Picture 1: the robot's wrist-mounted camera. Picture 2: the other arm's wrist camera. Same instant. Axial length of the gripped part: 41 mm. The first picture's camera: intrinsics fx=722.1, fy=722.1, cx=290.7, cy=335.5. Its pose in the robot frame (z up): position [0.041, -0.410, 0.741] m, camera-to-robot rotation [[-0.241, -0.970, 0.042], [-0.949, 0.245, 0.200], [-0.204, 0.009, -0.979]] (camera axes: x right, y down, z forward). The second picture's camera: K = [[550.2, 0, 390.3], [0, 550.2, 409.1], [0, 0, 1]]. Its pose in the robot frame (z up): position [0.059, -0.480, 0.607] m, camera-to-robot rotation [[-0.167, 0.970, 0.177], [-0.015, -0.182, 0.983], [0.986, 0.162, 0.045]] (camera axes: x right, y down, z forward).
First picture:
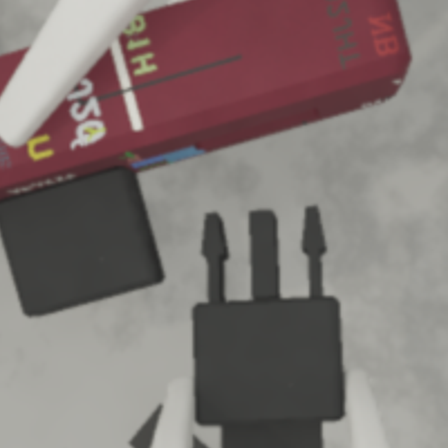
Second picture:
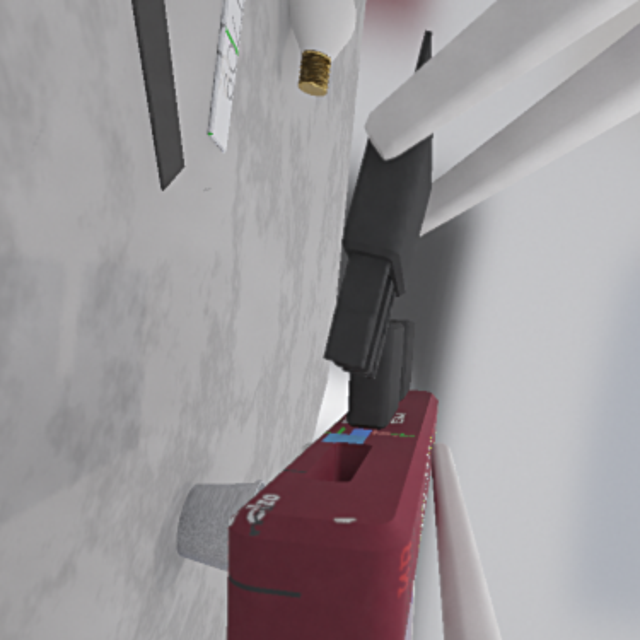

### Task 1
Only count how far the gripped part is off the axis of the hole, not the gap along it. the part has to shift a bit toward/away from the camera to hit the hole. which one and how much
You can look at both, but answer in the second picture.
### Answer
toward, 2.9 mm
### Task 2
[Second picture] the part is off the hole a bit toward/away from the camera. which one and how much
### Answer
away, 2.9 mm
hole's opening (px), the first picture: (256, 130)
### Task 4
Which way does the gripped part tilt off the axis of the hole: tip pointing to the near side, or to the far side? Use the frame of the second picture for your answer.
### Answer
near side
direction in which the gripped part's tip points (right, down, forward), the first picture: [-0.04, -1.00, 0.09]
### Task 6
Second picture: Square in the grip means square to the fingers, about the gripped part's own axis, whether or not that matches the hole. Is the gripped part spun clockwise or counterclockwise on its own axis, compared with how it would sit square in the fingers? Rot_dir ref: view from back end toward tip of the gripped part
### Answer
counterclockwise
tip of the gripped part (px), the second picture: (351, 369)
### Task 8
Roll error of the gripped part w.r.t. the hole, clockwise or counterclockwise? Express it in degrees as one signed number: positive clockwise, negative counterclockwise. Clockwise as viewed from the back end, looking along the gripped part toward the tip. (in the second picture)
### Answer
-1
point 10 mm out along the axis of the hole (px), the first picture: (270, 180)
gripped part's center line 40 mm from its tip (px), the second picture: (406, 154)
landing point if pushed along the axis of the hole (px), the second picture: (346, 455)
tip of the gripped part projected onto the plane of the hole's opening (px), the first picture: (241, 134)
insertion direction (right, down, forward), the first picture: [-0.26, -0.96, -0.05]
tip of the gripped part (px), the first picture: (263, 213)
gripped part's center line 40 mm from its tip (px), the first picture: (271, 418)
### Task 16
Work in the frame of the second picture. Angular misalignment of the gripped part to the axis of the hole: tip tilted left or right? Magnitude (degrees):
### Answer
left, 11°
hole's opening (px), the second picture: (342, 459)
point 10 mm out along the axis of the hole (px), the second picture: (345, 404)
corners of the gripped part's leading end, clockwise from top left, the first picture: (204, 212), (317, 205), (319, 213), (211, 221)
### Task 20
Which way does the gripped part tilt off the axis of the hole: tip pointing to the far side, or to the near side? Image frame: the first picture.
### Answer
far side
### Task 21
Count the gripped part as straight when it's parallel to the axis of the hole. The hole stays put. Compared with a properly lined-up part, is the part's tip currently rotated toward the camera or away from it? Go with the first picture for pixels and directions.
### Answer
The tip is rotated 9° away from the camera.
